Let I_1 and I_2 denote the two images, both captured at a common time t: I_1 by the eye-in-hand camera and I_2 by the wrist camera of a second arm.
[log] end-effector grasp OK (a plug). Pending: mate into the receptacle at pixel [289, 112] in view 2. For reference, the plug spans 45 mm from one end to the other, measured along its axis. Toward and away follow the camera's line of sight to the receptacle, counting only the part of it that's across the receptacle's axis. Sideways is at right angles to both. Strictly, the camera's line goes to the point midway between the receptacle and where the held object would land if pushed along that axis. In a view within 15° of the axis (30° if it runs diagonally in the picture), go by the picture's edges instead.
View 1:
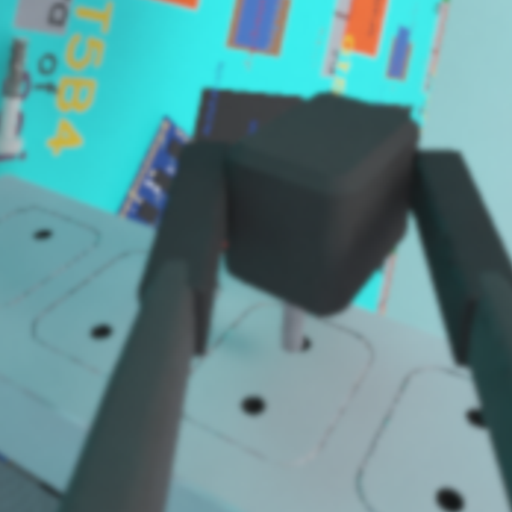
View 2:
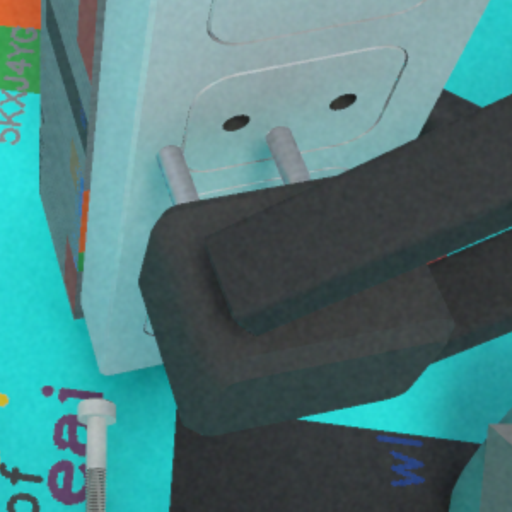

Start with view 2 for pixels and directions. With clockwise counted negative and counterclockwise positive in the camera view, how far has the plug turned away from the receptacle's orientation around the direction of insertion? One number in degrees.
-2.6°

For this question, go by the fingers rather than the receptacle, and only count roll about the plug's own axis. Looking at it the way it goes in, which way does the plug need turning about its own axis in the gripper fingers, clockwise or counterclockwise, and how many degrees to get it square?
30.4° counterclockwise

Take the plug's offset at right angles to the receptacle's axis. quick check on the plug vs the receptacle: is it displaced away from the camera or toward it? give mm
toward the camera, 6 mm

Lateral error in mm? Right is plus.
-12 mm

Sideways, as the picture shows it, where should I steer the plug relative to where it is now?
Further right

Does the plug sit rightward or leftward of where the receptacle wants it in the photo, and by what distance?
Leftward, 12 mm
